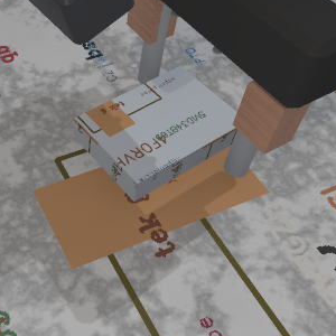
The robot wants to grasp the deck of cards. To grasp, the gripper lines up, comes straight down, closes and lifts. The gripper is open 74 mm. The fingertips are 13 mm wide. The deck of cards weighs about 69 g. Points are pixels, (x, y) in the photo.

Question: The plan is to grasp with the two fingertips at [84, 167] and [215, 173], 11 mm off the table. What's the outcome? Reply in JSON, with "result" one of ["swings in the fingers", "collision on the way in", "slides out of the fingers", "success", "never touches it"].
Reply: {"result": "slides out of the fingers"}
